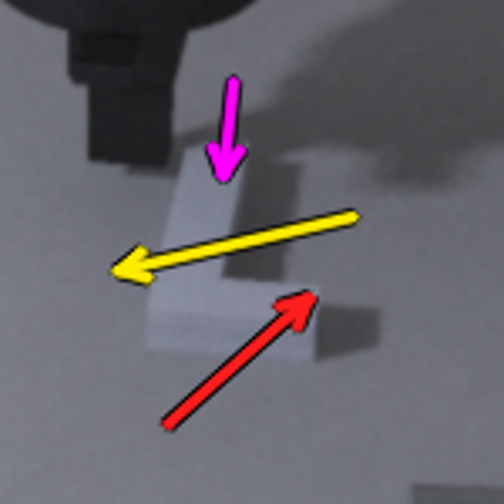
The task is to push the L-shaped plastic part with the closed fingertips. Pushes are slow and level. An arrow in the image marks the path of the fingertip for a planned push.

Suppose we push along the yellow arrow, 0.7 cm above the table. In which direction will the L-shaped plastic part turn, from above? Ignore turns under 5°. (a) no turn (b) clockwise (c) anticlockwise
c
